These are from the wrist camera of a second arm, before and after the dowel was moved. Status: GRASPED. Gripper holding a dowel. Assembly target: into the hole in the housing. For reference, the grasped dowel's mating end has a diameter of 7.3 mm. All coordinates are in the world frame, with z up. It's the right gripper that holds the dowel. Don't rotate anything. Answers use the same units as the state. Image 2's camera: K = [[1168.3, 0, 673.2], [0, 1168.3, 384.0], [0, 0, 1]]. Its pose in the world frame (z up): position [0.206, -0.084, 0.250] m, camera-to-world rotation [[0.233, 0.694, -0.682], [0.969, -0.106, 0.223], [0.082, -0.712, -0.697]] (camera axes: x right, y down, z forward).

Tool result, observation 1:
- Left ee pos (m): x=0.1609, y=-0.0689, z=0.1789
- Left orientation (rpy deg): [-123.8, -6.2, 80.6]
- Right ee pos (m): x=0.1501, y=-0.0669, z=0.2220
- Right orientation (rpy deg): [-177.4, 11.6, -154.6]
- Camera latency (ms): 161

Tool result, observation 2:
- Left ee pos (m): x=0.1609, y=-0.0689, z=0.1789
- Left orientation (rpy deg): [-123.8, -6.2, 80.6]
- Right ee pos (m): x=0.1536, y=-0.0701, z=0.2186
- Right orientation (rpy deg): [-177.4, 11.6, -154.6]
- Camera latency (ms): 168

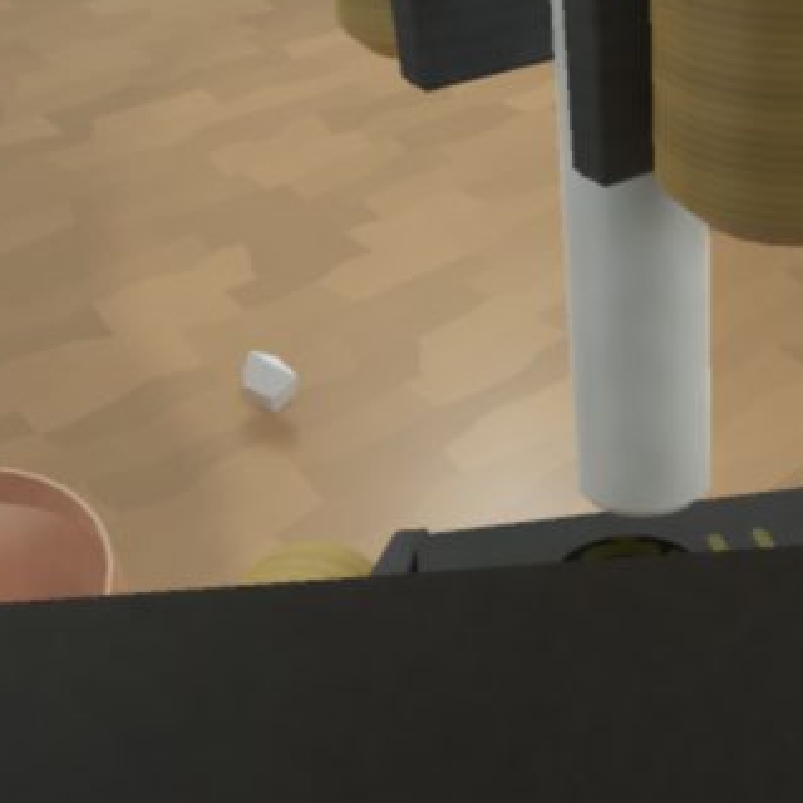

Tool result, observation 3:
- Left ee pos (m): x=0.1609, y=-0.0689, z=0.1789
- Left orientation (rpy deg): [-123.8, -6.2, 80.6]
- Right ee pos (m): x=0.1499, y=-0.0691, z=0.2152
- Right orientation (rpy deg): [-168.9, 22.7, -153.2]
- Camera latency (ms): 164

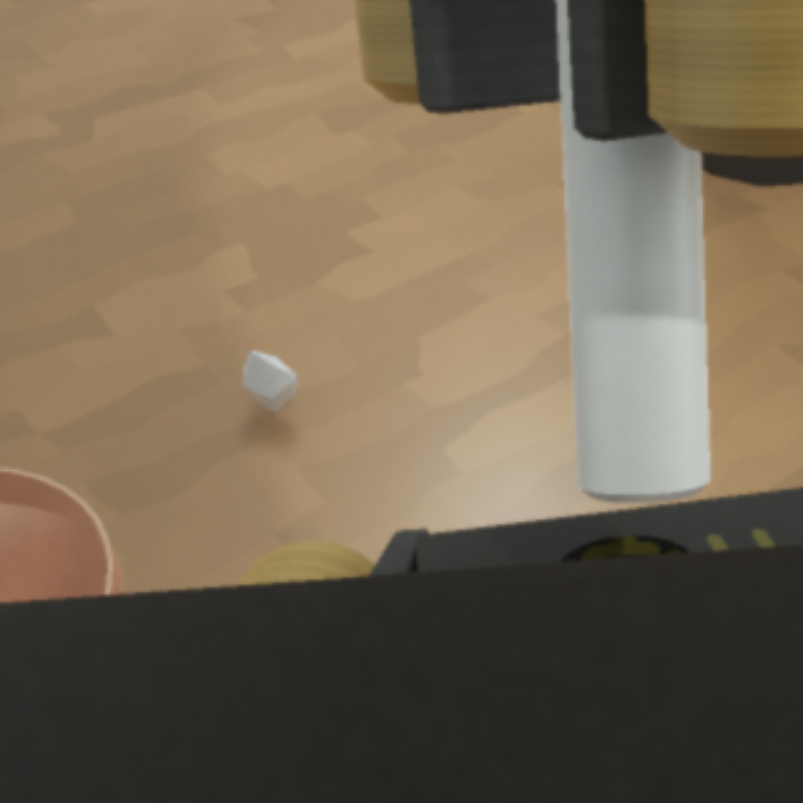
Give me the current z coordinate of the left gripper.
0.1789 m

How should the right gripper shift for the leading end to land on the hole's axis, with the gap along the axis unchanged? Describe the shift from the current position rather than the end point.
x=-0.0047, y=-0.0001, z=-0.0022
